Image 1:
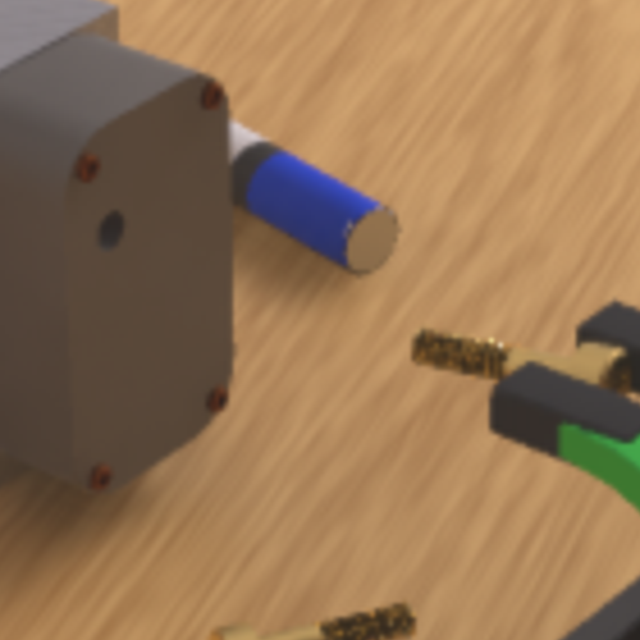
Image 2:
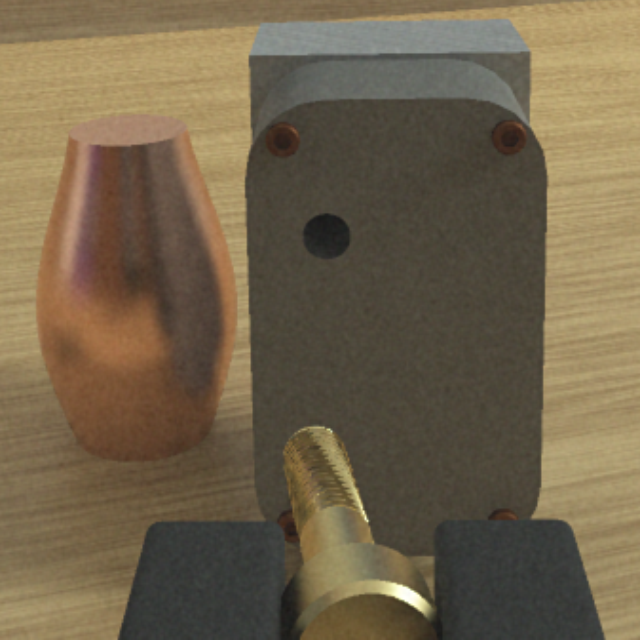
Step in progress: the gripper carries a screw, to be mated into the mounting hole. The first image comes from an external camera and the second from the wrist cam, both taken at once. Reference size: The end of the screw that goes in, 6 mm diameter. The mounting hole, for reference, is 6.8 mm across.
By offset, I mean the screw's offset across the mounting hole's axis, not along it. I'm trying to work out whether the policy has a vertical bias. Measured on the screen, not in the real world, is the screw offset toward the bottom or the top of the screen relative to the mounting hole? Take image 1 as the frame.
Top

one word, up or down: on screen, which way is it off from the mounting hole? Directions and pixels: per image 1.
up

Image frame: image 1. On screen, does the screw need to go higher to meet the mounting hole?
No

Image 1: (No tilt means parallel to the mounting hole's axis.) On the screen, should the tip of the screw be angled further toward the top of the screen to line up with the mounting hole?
Yes

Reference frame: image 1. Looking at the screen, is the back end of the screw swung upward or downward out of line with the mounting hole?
upward

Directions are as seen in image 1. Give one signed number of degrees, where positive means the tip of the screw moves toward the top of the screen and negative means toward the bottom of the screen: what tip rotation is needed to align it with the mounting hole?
9

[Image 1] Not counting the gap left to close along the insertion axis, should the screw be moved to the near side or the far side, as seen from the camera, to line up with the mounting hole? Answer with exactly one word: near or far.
far

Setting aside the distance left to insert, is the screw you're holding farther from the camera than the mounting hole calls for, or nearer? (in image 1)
Nearer

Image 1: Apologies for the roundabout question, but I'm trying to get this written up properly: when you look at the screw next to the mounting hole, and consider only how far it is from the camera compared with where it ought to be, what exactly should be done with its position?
Move it farther from the camera

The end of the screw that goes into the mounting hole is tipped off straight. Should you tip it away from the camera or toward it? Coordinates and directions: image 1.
away
